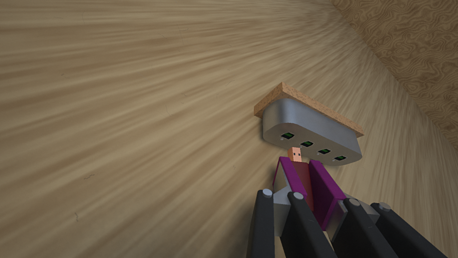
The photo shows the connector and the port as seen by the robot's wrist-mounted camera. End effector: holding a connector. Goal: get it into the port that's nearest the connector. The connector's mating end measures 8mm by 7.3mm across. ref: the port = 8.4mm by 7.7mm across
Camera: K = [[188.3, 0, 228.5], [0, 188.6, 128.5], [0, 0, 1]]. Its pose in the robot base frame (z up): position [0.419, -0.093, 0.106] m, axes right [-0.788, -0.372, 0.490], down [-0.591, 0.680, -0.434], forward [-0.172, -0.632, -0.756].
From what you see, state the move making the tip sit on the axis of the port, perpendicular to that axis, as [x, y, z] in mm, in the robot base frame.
[6.0, 2.1, 1.1]

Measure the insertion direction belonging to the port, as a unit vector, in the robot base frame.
[0.33, -0.94, 0.00]

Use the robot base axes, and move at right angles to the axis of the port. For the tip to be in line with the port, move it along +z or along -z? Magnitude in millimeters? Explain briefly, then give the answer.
Move right ≈ -3.4 mm, along [-0.64, -0.22, 0.74]
Move farther from the camera ≈ -5.4 mm, along [-0.70, -0.24, -0.68]
z: -3.4 × 0.74 + -5.4 × -0.68 = 1.2 mm
Answer: 1.2 mm +z

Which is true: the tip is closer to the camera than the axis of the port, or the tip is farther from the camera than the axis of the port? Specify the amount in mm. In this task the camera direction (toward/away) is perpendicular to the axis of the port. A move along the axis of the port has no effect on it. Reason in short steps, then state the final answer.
Tip at (294, 149), port at (288, 135)
Gap along the axis ≈ 9.0 mm
Pushed straight in, it lands at (293, 139)
Its miss has a component of 3.6 px farther from the camera
Scale that way ≈ 0.67 px/mm
Offset = 3.6 / 0.67 = 5.4 mm
Answer: 5.4 mm farther

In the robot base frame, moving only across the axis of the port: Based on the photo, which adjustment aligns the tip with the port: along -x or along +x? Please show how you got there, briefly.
Move right ≈ -3.4 mm, along [-0.64, -0.22, 0.74]
Move farther from the camera ≈ -5.4 mm, along [-0.70, -0.24, -0.68]
x: -3.4 × -0.64 + -5.4 × -0.7 = 6.0 mm
Answer: +x

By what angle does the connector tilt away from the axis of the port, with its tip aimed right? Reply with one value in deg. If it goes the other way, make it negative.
0

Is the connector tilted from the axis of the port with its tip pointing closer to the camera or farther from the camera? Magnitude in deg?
0°

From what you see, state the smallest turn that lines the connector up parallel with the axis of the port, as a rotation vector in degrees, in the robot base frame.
[0, 0, 0]

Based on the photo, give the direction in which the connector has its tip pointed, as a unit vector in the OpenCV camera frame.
[0.09, -0.84, 0.54]

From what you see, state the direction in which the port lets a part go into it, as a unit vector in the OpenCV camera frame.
[0.09, -0.84, 0.54]

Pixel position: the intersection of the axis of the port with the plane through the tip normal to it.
(289, 146)

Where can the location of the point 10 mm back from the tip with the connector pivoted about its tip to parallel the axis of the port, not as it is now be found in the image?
(295, 162)
